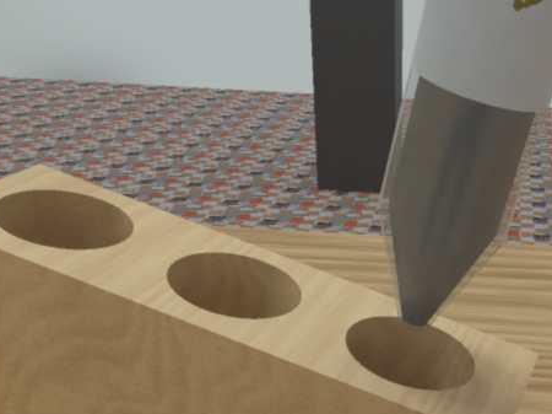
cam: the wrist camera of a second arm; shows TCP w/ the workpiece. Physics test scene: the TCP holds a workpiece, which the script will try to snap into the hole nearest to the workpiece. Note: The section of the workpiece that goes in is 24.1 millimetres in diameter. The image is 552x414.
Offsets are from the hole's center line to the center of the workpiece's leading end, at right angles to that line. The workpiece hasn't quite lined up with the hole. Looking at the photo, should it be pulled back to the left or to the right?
It should be pulled back to the right.

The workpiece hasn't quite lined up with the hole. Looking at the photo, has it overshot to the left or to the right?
It has overshot to the left.
